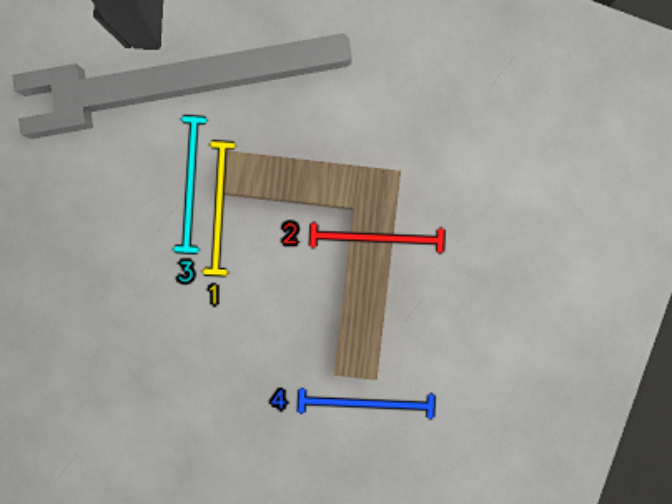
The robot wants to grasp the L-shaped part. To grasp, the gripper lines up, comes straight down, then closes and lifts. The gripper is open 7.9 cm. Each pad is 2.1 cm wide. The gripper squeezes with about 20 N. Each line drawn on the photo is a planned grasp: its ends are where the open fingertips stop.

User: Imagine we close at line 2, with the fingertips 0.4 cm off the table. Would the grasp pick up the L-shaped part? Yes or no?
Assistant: Yes
